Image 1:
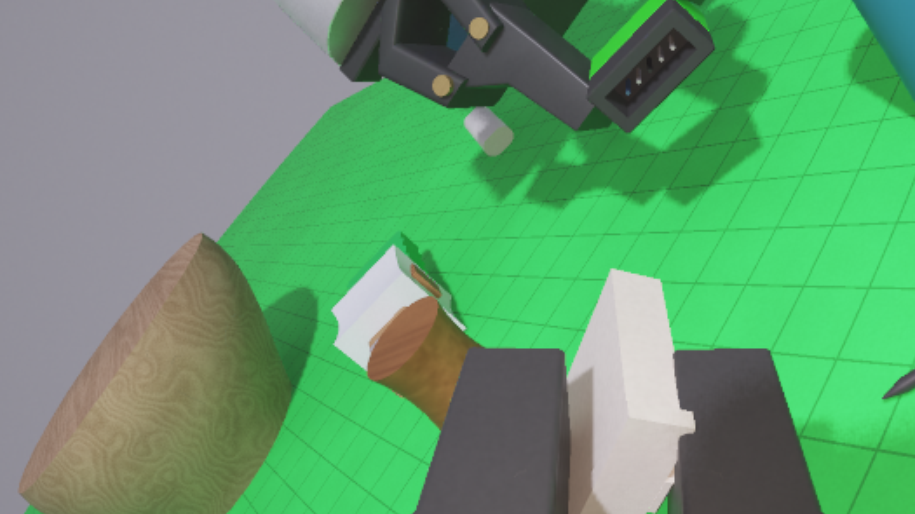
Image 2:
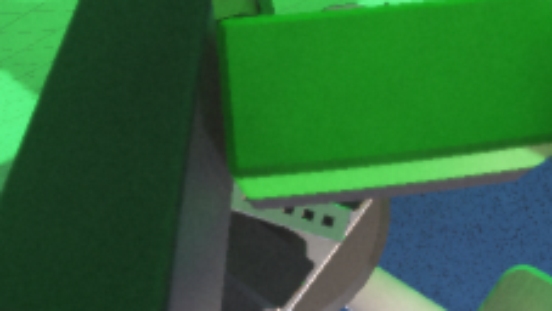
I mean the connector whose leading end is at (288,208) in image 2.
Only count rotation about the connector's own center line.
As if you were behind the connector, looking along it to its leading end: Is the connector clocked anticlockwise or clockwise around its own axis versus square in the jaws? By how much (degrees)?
Clockwise, 19 degrees

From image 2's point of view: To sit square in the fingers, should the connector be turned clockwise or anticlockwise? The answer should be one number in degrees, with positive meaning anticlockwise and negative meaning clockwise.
-19

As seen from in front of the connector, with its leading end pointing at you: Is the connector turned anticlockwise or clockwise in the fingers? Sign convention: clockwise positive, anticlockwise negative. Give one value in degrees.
-19
